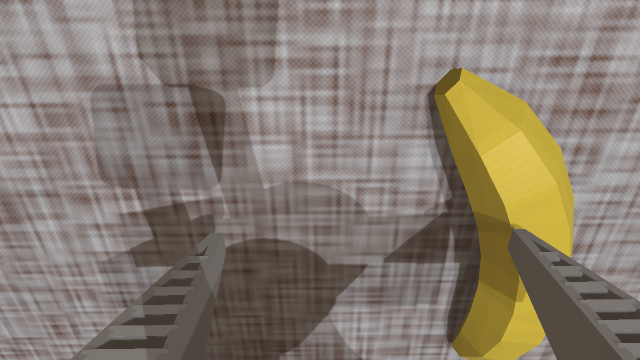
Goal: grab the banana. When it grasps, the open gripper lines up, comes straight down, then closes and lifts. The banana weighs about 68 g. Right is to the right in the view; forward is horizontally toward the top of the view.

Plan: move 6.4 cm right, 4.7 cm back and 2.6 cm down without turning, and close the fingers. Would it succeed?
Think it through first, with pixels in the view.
Open fingertips: (404, 288) and (613, 285)
Their height above the table: 0.6 cm
Way in: clear.
The fingers overlap it by 2.2 cm from their tips.
Width at the pads: 3.1 cm
Once gripped, the pads press on it head-on.
Weight: about 68 g
Center of mass: (510, 249), 2.8 cm horizontally from the middle of where it's gripped
The pads can hold that.
Answer: Yes

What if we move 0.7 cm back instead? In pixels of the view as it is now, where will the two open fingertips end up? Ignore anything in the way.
(227, 258) and (504, 255)

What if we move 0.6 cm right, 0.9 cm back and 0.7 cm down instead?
(251, 250) and (514, 246)

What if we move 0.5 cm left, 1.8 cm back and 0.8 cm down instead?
(218, 268) and (473, 265)
